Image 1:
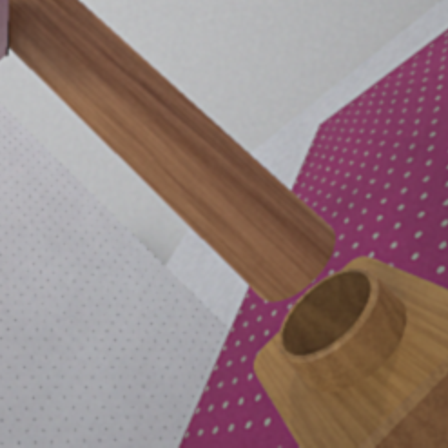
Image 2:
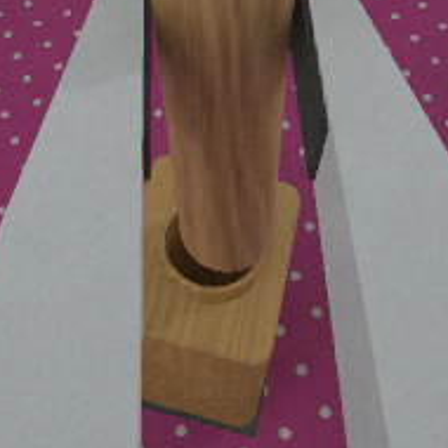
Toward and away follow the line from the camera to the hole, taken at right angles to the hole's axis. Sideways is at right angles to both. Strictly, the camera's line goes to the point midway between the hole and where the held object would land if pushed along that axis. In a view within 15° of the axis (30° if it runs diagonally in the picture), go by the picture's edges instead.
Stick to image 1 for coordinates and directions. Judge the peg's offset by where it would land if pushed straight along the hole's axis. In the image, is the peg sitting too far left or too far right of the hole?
Right
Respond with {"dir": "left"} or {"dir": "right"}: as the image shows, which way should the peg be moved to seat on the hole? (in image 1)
{"dir": "left"}
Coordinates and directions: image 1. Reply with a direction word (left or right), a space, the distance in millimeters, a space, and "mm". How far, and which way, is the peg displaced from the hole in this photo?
right 3.0 mm
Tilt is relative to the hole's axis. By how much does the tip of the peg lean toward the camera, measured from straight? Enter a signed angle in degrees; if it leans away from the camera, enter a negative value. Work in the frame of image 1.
-6°
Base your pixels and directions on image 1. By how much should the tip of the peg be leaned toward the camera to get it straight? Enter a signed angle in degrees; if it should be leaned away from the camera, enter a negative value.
6°
